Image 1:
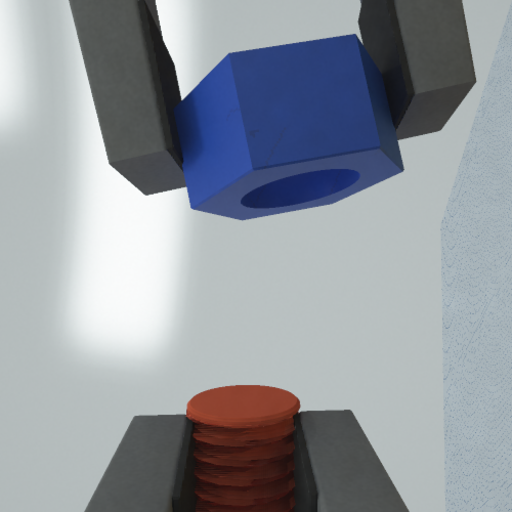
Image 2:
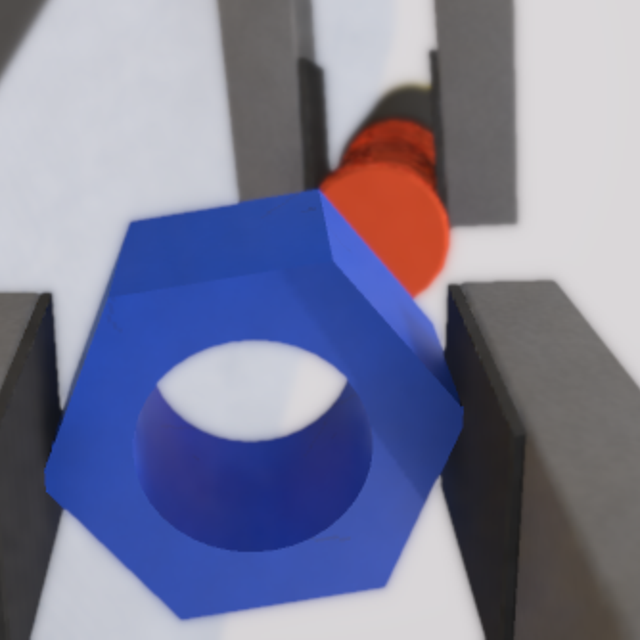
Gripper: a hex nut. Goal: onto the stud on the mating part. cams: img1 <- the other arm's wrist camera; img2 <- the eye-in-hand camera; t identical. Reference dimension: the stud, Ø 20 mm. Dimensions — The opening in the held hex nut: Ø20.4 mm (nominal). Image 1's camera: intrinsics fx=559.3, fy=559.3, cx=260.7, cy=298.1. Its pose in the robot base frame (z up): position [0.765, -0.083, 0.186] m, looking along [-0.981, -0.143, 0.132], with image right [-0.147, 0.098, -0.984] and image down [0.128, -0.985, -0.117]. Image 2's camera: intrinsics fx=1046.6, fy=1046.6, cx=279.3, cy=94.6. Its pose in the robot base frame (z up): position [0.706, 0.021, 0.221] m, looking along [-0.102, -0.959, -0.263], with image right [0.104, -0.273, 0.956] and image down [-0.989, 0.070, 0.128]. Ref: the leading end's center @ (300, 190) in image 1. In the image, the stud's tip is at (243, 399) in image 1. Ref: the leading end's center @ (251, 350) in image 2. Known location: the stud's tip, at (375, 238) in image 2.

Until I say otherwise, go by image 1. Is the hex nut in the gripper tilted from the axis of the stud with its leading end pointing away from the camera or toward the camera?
toward
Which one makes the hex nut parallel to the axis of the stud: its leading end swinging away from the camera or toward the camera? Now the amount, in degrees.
away, 11°
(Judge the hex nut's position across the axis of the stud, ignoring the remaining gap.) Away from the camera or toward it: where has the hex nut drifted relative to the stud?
Away from it
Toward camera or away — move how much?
4 mm toward the camera.
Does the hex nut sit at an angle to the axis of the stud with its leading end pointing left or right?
right
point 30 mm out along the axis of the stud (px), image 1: (239, 221)
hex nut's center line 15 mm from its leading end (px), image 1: (281, 104)
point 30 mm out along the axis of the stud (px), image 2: (354, 301)
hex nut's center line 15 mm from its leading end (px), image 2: (253, 436)
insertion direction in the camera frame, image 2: [0.16, -0.08, 0.98]
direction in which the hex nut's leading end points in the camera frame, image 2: [-0.03, -0.26, 0.96]
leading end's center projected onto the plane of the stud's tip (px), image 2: (301, 265)
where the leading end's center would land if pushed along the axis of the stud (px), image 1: (301, 392)
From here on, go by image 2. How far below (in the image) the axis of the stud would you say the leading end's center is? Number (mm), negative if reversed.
4
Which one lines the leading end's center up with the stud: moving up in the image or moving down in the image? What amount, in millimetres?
up, 4 mm
